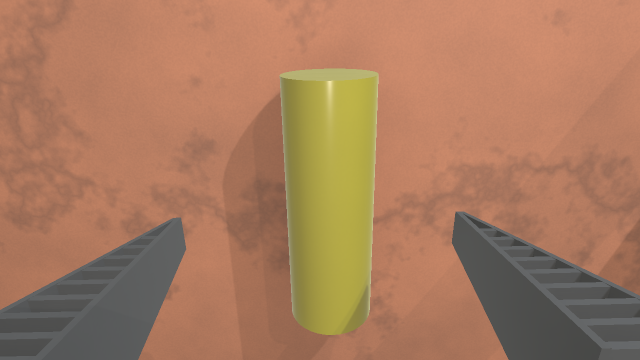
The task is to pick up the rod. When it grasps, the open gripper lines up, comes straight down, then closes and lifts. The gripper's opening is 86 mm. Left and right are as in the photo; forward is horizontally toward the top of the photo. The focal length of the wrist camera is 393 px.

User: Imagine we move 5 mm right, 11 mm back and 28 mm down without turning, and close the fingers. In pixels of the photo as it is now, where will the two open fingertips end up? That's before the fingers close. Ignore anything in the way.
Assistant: (220, 222) and (438, 217)

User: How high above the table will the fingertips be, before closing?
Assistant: 21 mm

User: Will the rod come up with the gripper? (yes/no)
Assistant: yes

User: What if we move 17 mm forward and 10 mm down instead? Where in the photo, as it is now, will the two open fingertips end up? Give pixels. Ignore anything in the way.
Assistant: (186, 171) and (449, 165)

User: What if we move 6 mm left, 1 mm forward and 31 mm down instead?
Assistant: (193, 192) and (413, 187)
